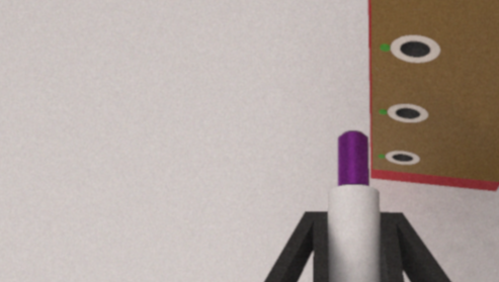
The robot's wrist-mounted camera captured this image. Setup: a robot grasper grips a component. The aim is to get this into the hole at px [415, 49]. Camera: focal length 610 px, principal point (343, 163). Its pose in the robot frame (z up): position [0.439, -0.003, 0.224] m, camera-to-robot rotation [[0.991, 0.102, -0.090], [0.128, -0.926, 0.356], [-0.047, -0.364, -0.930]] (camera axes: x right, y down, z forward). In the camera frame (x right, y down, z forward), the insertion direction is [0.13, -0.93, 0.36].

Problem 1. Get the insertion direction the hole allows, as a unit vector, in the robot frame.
[0.00, 1.00, 0.00]
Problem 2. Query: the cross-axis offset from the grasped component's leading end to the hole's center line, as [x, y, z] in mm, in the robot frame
[9.5, 0.0, -2.8]
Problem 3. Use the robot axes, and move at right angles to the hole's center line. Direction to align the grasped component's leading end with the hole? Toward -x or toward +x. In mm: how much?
+x, 9.5 mm
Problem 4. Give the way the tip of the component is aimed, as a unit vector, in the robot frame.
[-0.13, 0.99, 0.00]
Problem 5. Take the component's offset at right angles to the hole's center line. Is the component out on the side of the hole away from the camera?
No
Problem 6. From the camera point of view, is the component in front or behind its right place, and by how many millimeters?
In front, 2.5 mm
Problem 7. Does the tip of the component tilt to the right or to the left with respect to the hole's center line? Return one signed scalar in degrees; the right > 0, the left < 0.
-8
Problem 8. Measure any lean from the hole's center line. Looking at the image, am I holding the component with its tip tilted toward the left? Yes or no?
Yes
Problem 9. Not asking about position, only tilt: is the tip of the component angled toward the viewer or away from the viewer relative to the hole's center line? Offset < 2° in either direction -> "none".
none
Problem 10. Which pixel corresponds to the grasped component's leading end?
(353, 134)
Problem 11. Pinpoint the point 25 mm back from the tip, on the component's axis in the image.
(354, 274)
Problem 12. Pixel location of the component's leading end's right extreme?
(363, 134)
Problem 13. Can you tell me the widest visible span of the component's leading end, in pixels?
22 px
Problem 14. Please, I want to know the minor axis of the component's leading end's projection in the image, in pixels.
9 px
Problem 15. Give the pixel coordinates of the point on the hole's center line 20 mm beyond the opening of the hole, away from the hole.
(405, 144)
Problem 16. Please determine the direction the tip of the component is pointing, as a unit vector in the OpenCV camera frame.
[0.00, -0.93, 0.37]
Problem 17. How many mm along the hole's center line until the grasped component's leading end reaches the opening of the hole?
20.4 mm
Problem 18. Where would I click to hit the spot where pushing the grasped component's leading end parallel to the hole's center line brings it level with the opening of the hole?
(366, 37)
